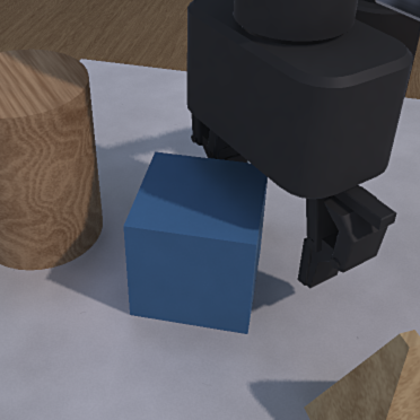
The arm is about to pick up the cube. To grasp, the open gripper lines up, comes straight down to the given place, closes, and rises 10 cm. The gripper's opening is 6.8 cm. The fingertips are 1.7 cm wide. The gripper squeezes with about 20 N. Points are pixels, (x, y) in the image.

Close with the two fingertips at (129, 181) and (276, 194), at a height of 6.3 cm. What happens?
The fingers miss it, and close on air.
